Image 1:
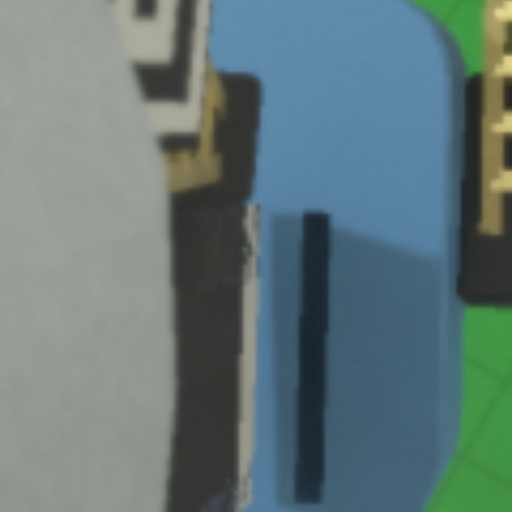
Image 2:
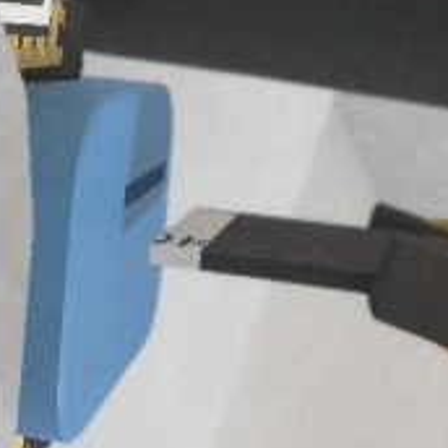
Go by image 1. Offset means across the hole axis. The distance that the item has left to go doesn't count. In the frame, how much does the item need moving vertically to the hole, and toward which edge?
1 mm, toward the bottom edge
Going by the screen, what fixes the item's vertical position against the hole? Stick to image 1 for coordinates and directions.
Bring it lower
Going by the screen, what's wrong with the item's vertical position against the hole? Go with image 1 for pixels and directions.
It's high
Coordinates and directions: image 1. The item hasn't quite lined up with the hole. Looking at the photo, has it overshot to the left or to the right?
It has overshot to the left.
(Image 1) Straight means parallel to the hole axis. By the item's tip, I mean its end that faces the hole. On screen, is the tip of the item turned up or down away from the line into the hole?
down
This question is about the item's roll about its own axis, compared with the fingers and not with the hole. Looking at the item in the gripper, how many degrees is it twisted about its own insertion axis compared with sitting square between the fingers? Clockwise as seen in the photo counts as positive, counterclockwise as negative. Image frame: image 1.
-4.4°
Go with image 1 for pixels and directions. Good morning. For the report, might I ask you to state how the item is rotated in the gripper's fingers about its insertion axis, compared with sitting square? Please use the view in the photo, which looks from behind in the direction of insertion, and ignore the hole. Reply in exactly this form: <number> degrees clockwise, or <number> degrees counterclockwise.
4.4 degrees counterclockwise
